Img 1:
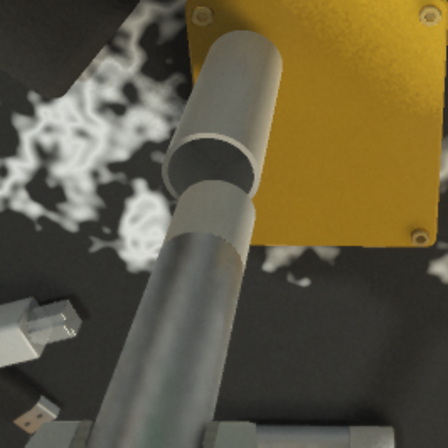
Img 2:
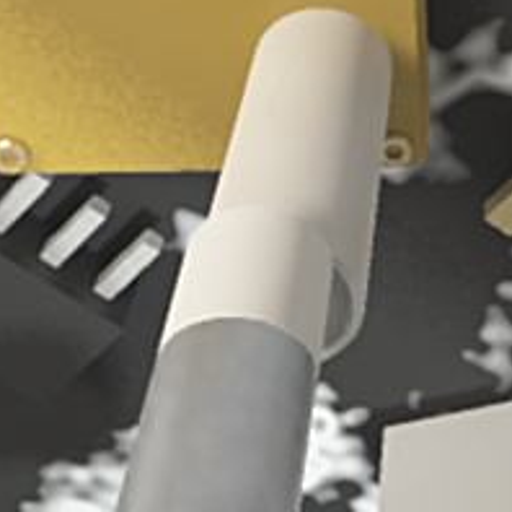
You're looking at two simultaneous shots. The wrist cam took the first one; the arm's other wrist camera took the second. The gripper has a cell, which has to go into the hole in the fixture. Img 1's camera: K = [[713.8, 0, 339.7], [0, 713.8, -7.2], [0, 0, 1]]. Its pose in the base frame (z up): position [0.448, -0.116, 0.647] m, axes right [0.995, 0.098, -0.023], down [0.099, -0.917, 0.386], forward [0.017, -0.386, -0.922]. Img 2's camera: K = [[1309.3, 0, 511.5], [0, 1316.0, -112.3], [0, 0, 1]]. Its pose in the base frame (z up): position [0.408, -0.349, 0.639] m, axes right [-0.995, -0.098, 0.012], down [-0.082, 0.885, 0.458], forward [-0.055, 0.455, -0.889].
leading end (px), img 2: [260, 259]
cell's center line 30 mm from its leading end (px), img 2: [217, 466]
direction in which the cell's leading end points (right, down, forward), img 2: [-0.02, -0.48, 0.88]
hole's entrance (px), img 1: [210, 174]
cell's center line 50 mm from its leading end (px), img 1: [160, 403]
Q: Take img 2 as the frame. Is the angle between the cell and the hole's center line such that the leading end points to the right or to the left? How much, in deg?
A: left, 1 degree
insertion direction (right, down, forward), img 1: [0.02, -0.39, 0.92]
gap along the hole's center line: 1.6 mm
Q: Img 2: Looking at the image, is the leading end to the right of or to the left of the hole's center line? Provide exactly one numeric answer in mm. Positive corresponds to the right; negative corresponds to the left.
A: -3.2
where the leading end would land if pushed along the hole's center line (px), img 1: [217, 206]
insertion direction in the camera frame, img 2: [-0.01, -0.46, 0.89]
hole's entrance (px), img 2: [276, 304]
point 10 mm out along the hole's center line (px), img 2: [264, 364]
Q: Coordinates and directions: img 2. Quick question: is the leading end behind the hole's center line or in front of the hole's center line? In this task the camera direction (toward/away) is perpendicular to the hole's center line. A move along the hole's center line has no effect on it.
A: in front
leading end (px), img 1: [216, 211]
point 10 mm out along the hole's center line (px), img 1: [202, 202]
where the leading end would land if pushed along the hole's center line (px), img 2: [262, 250]
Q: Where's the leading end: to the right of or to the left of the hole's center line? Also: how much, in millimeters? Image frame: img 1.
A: right, 3.6 mm
